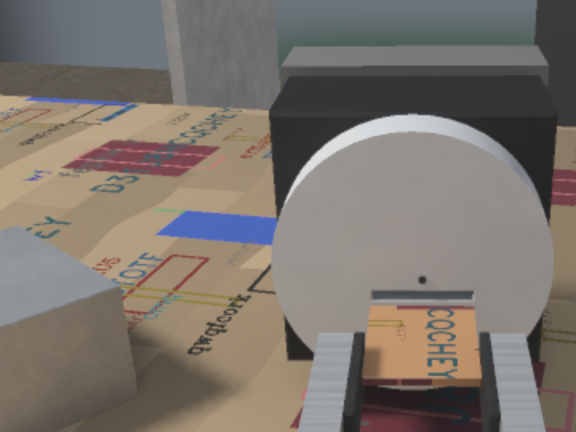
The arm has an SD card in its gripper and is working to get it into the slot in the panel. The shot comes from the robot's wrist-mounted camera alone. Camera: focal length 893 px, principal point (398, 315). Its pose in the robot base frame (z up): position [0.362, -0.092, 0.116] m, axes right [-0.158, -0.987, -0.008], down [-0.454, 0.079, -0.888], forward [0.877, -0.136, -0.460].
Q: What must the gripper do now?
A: It's lined up and straight, so slide it straight in.
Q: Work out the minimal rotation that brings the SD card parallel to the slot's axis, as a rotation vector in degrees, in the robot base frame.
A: [0, 0, 0]
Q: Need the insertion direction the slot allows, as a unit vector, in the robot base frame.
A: [0.98, -0.18, 0.00]
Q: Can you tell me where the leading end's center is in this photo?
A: (422, 309)
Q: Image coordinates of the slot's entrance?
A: (422, 295)
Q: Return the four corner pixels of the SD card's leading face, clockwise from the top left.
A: (370, 305), (473, 305), (473, 313), (370, 313)
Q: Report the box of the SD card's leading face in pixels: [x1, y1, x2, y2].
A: [370, 305, 473, 313]
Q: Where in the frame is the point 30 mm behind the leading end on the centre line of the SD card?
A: (421, 376)
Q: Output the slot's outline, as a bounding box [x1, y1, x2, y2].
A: [371, 291, 473, 300]
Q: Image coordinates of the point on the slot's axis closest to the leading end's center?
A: (422, 309)
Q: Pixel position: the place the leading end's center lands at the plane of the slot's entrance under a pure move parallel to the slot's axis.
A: (422, 295)
